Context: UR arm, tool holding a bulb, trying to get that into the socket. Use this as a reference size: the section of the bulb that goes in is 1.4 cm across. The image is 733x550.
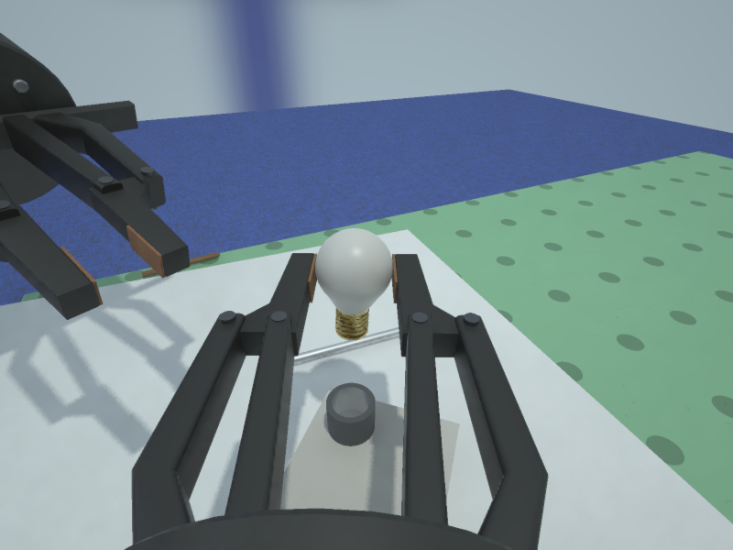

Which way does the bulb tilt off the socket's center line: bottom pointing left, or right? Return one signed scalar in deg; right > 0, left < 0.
-3

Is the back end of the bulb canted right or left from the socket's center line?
right

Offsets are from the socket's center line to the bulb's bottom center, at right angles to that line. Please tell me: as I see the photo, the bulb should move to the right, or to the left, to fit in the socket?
To the left

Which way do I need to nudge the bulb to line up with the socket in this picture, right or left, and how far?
Left, 1.1 mm

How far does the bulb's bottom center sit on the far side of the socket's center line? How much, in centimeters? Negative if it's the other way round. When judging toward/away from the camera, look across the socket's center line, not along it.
+1.94

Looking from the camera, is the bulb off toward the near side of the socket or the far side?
Far side
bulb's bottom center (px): (351, 330)
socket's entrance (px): (350, 401)
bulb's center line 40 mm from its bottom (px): (355, 247)
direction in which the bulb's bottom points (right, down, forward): [-0.05, 0.83, 0.55]
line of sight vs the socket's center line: 39 degrees
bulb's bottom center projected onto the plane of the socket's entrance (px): (352, 366)
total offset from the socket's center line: 1.94 cm
